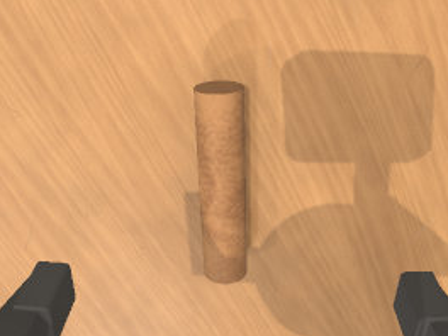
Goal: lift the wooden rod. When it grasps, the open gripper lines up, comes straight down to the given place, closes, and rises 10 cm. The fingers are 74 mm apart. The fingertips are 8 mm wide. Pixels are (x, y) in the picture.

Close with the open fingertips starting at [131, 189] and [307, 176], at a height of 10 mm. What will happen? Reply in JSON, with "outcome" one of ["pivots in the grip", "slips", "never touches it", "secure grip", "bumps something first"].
{"outcome": "secure grip"}
